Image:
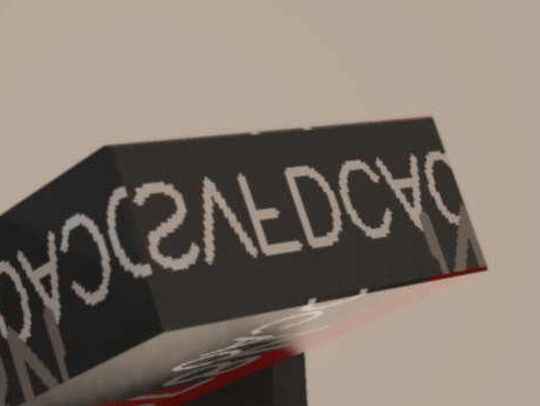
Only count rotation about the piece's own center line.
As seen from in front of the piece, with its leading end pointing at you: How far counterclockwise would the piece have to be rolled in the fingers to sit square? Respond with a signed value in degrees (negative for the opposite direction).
-22.2
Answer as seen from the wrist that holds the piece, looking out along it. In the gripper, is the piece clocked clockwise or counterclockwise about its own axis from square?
clockwise
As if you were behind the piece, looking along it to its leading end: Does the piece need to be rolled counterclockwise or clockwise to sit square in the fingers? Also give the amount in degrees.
counterclockwise, 22.2°
